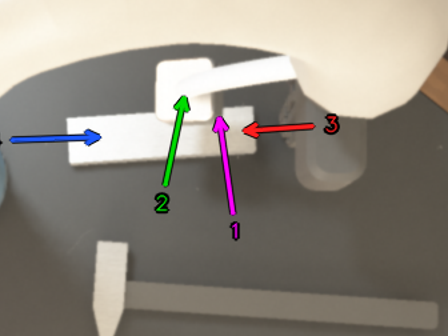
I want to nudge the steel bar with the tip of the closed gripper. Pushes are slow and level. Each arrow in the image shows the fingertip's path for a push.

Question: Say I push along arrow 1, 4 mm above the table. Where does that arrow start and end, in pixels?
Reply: From [233, 213] to [219, 118]

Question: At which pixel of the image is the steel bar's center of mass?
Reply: [161, 136]

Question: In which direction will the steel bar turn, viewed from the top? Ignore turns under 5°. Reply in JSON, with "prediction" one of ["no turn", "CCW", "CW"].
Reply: {"prediction": "CCW"}
